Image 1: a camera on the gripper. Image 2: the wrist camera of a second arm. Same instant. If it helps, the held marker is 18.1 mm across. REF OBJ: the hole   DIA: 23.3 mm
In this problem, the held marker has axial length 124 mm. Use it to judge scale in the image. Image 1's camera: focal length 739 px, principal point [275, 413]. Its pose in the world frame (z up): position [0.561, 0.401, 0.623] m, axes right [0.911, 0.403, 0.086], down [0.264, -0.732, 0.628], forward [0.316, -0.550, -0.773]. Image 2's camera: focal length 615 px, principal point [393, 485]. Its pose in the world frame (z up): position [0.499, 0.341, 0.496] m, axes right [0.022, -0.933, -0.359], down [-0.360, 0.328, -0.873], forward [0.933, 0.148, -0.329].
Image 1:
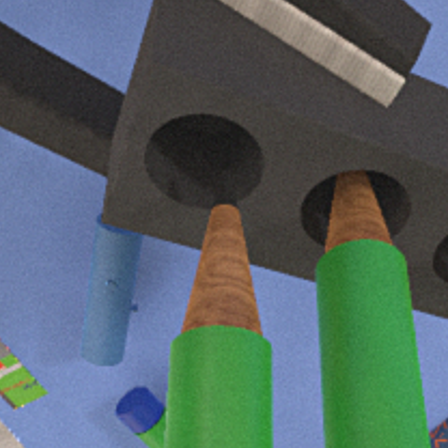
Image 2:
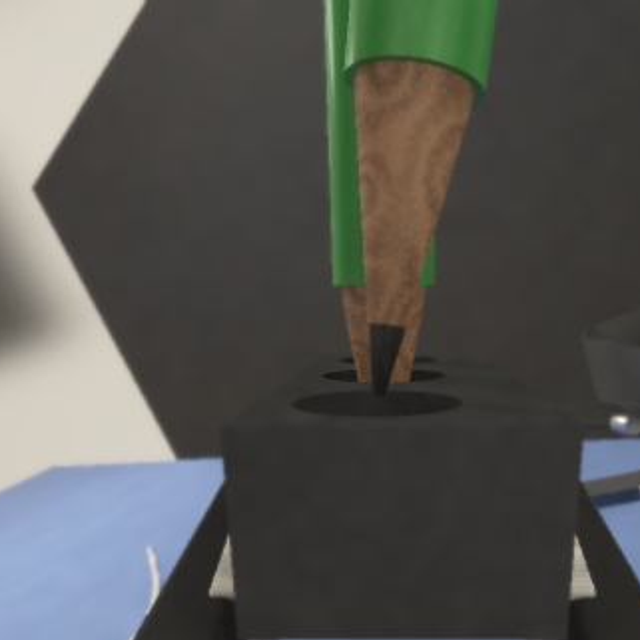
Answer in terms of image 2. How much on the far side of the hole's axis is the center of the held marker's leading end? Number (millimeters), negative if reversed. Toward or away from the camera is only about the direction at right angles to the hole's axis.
+4
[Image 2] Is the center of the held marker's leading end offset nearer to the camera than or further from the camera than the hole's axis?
Further
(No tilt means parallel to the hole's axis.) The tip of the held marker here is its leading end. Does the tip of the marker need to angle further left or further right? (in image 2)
Further right
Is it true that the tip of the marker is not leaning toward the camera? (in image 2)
No
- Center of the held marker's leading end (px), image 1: [226, 172]
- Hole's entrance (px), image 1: [204, 164]
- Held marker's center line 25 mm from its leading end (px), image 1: [223, 281]
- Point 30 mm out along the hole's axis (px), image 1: [198, 284]
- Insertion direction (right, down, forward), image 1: [-0.01, -0.87, 0.50]
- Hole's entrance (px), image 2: [377, 402]
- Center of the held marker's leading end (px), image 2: [378, 395]
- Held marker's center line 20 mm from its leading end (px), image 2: [395, 247]
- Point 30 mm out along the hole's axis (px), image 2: [374, 157]
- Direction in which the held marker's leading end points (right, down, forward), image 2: [-0.12, 0.96, 0.24]
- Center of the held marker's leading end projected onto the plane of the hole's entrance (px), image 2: [378, 397]
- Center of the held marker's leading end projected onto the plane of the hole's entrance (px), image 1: [226, 171]
